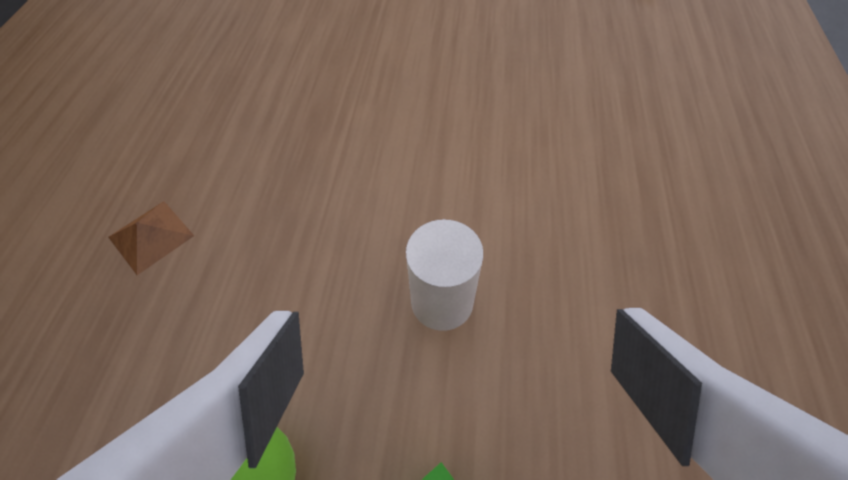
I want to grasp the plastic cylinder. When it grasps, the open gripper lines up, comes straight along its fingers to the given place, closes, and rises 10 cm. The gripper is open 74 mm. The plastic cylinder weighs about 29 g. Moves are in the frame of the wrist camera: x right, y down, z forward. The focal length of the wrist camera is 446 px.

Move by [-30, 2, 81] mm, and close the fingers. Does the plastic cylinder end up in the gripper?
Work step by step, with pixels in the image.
Open fingertips: [282, 301] and [458, 300]
Their height above the table: 23 mm
Way in: a finger hits the plastic cylinder at [461, 293].
Answer: No.

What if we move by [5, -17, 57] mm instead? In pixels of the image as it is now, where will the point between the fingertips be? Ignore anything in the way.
[459, 261]

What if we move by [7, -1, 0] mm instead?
[486, 337]

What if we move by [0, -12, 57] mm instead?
[445, 274]

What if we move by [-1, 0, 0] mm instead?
[454, 341]
